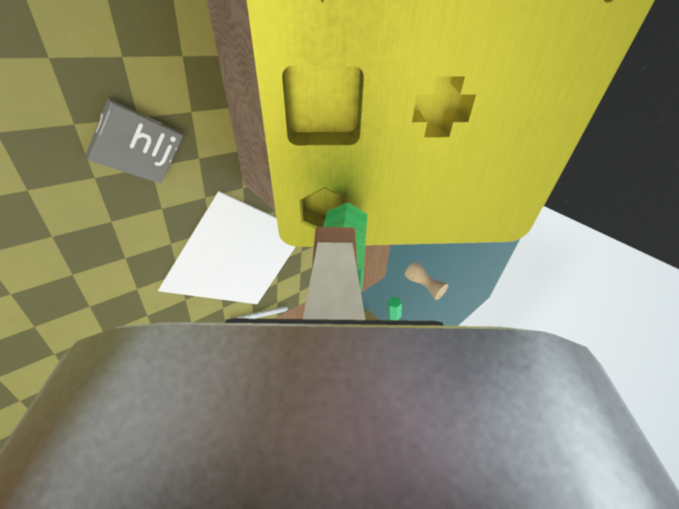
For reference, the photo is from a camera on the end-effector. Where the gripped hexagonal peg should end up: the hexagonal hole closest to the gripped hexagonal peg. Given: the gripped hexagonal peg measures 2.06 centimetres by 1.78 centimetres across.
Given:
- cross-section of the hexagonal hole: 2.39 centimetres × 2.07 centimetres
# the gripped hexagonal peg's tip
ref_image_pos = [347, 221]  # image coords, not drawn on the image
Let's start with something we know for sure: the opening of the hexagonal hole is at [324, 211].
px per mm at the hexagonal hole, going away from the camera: 1.7
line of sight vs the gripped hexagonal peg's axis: 32°
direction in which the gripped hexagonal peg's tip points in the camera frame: [0.11, -0.60, 0.79]
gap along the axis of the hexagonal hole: 8.1 mm
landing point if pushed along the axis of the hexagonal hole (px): [345, 211]

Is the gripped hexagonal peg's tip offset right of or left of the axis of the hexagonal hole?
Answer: right

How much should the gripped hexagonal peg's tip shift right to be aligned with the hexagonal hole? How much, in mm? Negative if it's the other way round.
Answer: -9.9

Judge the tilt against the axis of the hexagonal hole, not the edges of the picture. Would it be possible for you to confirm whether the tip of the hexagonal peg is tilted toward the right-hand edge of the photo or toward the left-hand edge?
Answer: It is tilted toward the right-hand edge.

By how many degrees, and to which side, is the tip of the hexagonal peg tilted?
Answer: 9° to the right

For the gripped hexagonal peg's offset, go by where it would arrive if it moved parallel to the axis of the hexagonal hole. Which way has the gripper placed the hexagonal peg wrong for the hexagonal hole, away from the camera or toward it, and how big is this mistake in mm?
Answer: Away from the camera, 0.9 mm.

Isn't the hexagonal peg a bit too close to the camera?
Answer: No

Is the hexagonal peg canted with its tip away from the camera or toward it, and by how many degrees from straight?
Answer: Tip away from the camera, 7°
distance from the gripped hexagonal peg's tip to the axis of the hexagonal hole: 9.9 mm
